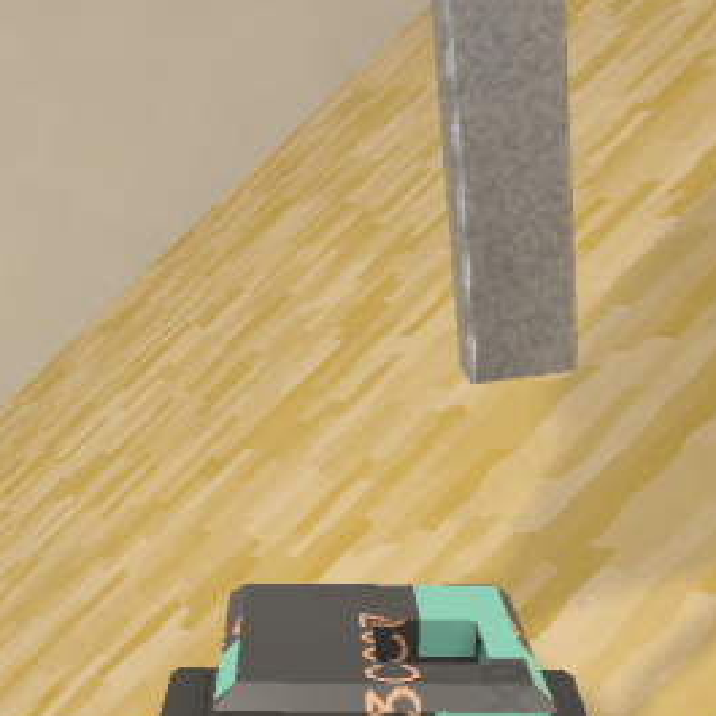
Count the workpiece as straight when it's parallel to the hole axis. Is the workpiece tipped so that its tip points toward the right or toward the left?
Its tip points toward the right.

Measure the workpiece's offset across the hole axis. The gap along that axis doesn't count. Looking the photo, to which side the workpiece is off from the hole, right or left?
Right

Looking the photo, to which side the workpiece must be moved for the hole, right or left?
Left
